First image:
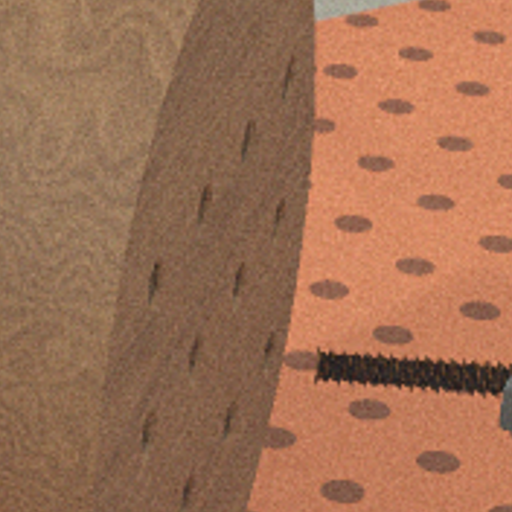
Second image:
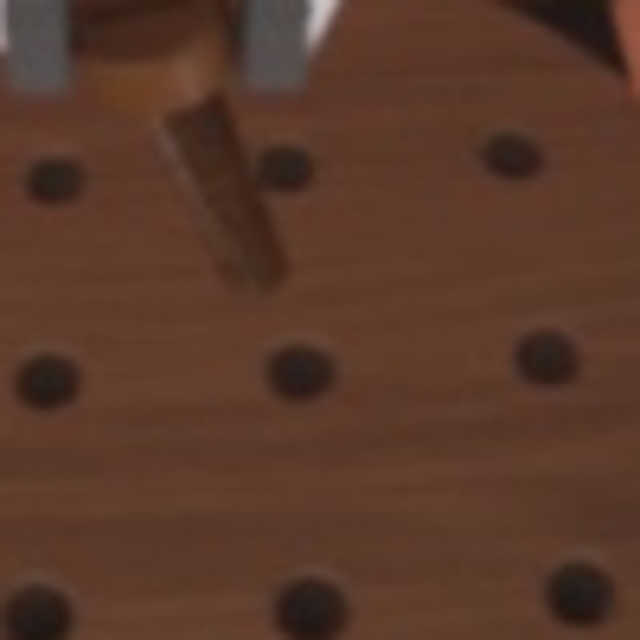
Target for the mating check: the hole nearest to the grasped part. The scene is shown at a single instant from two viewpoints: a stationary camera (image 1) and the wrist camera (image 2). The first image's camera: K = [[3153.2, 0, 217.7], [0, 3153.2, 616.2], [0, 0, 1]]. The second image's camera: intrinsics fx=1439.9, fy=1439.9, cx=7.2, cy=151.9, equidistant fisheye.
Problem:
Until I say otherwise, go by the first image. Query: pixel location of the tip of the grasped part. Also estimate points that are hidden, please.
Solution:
(315, 365)

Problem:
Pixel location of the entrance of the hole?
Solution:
(195, 358)

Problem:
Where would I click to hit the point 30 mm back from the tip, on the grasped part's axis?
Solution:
(465, 377)

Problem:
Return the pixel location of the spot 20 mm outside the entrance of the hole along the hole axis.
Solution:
(292, 376)

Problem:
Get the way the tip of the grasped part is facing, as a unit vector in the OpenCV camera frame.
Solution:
[-1.00, -0.08, 0.03]

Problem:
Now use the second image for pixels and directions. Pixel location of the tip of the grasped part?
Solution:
(255, 273)

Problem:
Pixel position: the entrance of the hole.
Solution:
(299, 367)

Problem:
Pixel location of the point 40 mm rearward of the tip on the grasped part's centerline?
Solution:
(163, 52)

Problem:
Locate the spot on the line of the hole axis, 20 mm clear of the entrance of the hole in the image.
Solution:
(302, 284)

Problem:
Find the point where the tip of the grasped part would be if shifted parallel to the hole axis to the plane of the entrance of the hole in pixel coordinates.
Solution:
(257, 371)

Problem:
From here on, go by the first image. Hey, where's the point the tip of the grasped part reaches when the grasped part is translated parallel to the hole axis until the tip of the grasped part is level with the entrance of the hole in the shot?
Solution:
(203, 344)

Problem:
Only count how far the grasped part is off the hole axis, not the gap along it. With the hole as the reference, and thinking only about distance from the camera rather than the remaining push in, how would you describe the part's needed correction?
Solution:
Closer to the camera

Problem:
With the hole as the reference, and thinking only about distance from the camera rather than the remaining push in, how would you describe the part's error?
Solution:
Further from the camera than the target

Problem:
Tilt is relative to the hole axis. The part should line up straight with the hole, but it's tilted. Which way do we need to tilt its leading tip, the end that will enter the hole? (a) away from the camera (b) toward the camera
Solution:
a

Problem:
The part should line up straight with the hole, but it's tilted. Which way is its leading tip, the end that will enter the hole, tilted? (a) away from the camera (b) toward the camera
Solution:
b

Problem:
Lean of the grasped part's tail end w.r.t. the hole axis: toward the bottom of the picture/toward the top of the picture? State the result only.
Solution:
Up

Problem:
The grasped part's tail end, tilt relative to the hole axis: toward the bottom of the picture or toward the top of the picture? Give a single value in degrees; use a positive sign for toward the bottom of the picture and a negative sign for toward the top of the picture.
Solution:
-6

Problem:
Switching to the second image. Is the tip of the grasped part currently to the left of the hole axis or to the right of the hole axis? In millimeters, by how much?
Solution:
Left, 5.4 mm

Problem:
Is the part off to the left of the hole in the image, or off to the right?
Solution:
It's off to the left.
